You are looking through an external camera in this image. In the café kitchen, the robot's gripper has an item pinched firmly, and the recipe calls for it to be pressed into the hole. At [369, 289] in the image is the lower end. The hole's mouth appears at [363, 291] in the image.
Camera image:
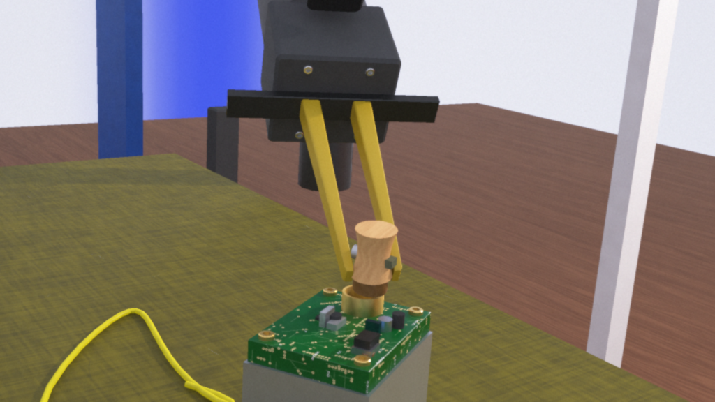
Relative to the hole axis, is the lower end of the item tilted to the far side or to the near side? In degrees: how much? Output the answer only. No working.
5° to the far side

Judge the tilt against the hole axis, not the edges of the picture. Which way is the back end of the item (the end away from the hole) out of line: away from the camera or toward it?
Toward it

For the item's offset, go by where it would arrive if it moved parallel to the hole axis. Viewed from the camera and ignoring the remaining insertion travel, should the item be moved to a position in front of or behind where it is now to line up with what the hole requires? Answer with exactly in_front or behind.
behind

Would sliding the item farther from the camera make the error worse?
No

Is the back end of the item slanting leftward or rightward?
It slants rightward.

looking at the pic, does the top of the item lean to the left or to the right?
right
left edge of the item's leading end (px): [352, 288]
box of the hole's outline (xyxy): [345, 285, 381, 298]
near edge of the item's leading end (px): [369, 297]
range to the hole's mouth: 38.8 cm
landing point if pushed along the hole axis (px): [369, 294]
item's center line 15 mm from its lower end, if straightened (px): [371, 258]
